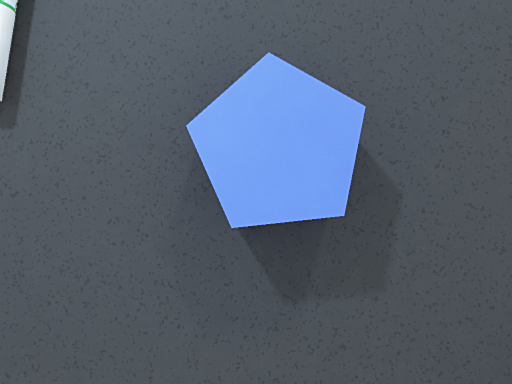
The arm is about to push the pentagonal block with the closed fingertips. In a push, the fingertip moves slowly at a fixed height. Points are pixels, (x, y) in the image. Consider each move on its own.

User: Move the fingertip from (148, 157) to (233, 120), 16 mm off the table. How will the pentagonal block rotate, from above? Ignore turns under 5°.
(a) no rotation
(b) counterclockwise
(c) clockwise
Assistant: c

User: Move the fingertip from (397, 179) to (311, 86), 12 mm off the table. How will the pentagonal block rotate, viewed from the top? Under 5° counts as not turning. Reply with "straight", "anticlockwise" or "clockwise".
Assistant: anticlockwise

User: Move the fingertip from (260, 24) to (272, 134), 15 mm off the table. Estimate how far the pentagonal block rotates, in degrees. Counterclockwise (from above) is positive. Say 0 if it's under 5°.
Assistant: 0

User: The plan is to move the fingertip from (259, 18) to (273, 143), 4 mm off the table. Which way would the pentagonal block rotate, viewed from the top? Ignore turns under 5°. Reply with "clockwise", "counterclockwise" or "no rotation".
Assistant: no rotation

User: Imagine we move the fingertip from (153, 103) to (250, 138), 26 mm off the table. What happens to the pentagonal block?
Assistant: It slides along with almost no turn.

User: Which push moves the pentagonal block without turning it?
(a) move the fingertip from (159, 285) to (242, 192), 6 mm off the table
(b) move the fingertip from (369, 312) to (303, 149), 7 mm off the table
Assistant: (a)
